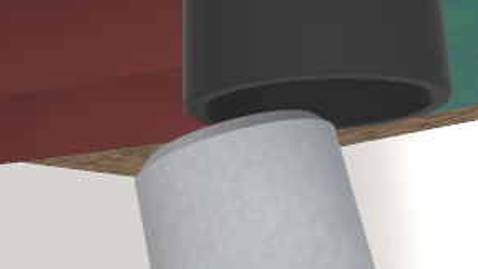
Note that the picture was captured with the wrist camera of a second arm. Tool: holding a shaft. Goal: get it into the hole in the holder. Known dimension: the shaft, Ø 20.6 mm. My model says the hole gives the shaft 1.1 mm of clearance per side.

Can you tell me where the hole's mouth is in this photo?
[318, 106]
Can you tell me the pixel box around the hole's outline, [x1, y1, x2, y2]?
[201, 78, 435, 129]
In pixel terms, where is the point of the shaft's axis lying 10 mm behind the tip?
[257, 244]
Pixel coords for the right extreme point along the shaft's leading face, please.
[317, 119]
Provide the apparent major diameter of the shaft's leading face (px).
177 px
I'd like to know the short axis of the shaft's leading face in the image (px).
43 px
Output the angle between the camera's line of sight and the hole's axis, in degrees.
78°
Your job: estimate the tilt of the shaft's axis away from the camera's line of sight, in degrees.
76°
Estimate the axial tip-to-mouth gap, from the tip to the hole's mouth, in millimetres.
2.1 mm
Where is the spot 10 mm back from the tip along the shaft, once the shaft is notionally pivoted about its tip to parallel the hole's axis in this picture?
[235, 249]
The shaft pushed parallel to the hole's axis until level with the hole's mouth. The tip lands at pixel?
[232, 121]
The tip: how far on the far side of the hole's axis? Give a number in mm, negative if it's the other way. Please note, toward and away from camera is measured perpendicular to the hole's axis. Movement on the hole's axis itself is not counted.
5.5
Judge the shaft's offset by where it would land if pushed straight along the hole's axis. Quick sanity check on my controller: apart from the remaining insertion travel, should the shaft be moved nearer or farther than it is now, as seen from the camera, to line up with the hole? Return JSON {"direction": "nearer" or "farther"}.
{"direction": "nearer"}
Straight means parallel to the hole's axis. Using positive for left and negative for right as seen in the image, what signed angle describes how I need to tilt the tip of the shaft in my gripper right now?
-13°
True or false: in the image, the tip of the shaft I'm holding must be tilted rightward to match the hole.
True
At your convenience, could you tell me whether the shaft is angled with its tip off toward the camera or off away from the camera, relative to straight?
Away
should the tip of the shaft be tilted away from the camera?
no
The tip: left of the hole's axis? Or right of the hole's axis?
Left
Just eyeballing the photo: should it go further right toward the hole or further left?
It should go further right.
